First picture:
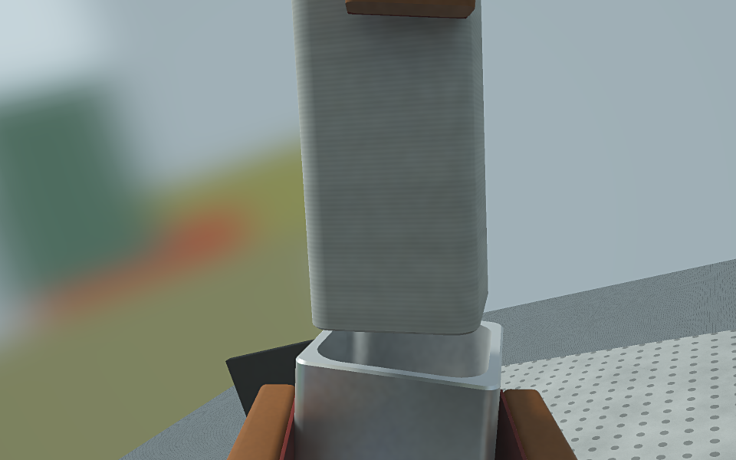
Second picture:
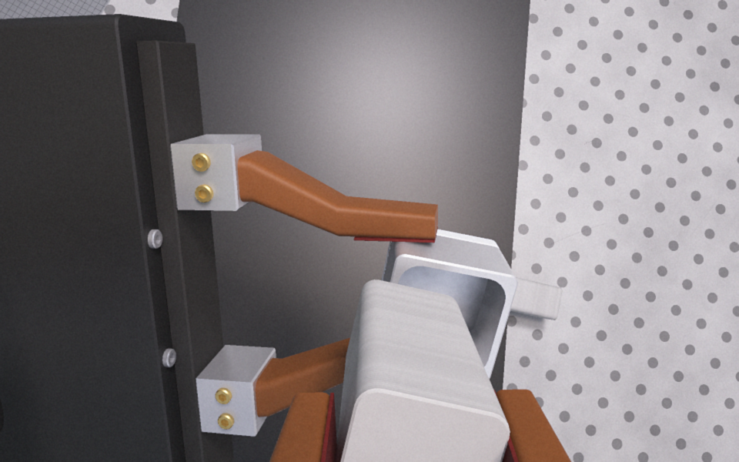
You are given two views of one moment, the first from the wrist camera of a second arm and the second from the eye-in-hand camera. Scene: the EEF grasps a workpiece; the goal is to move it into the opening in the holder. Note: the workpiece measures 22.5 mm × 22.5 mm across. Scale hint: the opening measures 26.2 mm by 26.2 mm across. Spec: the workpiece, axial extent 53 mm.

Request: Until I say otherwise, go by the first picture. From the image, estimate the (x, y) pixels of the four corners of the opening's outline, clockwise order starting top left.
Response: (353, 308), (492, 324), (486, 382), (307, 357)
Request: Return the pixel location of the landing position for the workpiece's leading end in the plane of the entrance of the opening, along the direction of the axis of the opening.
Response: (402, 364)
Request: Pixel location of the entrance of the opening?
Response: (409, 339)
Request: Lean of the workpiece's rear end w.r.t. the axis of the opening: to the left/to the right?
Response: left
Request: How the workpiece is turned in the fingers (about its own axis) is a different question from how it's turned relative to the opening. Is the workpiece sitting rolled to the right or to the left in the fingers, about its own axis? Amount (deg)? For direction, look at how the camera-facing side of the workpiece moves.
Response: 15 degrees left
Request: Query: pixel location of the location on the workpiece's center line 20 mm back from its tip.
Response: (399, 171)
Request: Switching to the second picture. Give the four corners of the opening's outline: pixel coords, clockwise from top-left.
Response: (403, 262), (510, 283), (483, 377), (380, 358)
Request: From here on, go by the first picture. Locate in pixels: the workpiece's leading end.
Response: (405, 308)
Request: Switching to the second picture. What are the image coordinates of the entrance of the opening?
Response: (444, 321)
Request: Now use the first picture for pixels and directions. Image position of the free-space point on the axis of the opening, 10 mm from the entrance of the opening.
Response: (412, 280)
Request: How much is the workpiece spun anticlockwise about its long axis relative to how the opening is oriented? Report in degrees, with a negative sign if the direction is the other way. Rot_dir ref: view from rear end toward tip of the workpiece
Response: -1
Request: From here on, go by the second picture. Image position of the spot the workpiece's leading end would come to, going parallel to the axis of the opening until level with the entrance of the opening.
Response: (400, 316)
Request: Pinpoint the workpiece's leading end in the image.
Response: (401, 332)
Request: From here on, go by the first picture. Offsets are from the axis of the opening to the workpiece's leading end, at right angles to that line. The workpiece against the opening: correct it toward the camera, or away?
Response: away
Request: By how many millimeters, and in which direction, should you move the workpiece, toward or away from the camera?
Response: 10.8 mm away from the camera
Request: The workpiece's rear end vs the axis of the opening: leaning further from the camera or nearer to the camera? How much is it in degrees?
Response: 0 degrees
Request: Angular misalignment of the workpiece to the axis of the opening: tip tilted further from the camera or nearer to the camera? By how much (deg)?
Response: 0 degrees
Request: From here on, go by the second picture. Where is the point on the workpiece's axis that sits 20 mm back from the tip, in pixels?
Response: (406, 371)
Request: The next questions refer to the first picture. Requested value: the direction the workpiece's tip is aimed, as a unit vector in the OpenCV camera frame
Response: [0.05, 0.99, 0.13]
